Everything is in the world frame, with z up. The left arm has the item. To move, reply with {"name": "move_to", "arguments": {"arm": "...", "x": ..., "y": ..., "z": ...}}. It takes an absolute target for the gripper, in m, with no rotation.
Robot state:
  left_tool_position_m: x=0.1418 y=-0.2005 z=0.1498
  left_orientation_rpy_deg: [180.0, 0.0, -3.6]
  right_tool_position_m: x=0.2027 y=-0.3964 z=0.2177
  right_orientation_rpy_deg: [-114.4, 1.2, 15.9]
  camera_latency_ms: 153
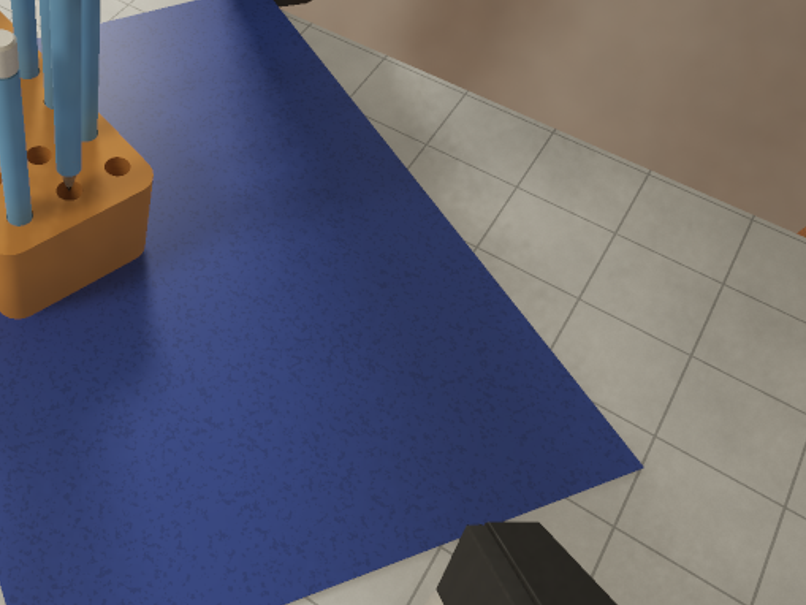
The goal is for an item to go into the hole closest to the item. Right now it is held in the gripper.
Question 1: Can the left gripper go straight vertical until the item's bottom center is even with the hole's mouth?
{"name": "move_to", "arguments": {"arm": "left", "x": 0.1418, "y": -0.2005, "z": 0.1496}}
